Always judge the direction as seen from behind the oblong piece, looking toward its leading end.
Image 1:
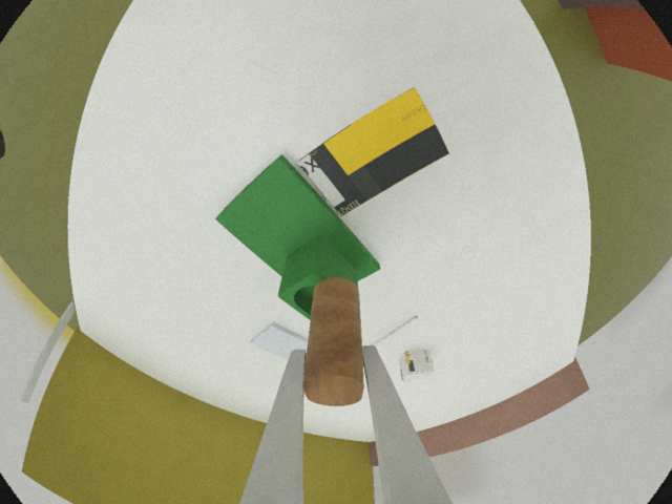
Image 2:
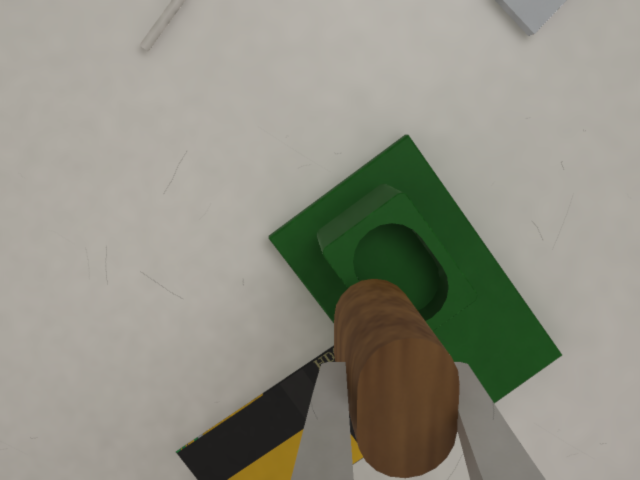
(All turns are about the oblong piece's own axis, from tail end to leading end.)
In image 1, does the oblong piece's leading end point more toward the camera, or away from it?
Away
